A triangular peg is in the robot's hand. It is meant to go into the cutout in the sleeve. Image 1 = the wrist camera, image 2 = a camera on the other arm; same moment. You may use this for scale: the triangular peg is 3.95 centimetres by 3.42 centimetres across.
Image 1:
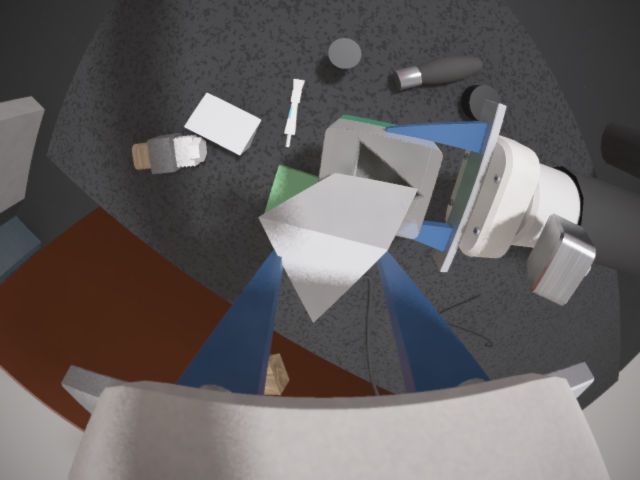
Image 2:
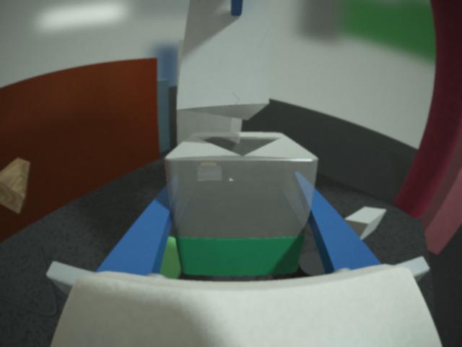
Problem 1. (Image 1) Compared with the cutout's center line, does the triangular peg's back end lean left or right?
left

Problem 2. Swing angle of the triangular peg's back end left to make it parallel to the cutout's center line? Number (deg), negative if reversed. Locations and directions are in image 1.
-13.5
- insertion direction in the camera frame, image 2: [0.00, 0.94, 0.33]
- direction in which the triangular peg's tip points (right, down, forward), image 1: [0.43, -0.41, 0.81]

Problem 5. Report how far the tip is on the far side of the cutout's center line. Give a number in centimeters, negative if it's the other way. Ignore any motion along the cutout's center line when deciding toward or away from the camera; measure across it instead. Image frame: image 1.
0.41

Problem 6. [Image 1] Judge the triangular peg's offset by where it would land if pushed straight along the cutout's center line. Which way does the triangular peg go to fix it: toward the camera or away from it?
Toward the camera, 4.1 mm.
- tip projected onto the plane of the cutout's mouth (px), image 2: [230, 141]
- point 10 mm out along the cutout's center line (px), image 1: [374, 193]
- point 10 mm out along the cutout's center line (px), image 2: [239, 118]
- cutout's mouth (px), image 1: [375, 185]

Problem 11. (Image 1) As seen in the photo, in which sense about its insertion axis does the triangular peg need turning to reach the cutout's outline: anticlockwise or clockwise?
clockwise

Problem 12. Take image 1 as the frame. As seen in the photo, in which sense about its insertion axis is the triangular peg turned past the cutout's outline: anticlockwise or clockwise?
anticlockwise
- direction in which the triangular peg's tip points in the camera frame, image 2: [-0.04, 0.99, 0.10]
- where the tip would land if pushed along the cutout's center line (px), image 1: [373, 193]
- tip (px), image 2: [229, 111]
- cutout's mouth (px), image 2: [239, 141]
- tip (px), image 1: [372, 203]

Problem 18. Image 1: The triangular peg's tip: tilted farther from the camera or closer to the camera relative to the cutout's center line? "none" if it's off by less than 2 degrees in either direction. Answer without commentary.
farther

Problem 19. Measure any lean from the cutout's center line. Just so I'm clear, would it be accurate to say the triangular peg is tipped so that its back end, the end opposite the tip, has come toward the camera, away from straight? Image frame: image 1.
Yes
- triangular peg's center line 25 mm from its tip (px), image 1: [355, 222]
